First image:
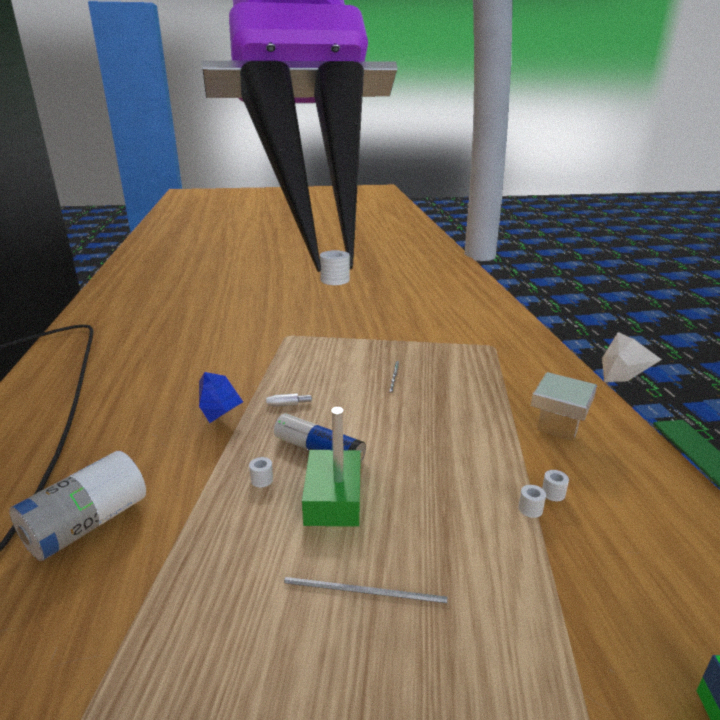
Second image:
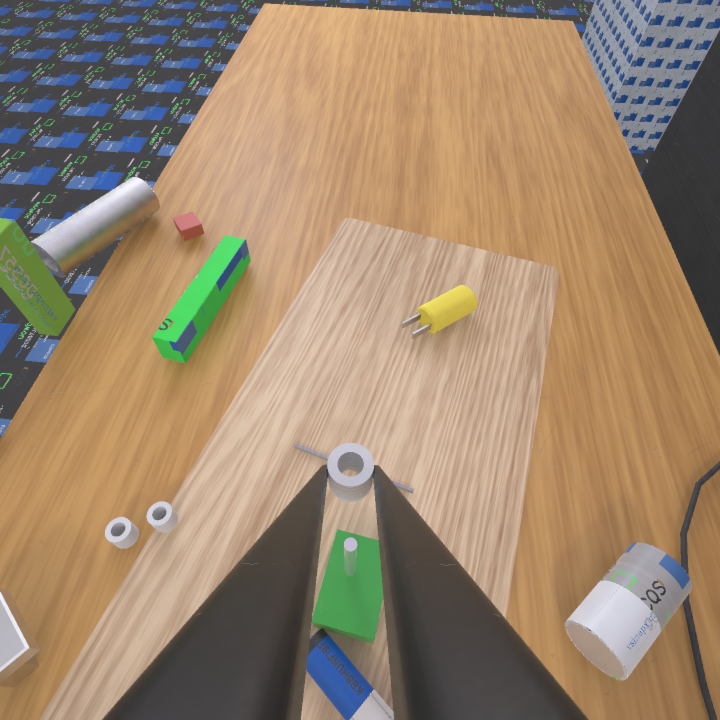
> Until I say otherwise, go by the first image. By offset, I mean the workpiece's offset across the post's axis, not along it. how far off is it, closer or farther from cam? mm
farther, 0.8 mm
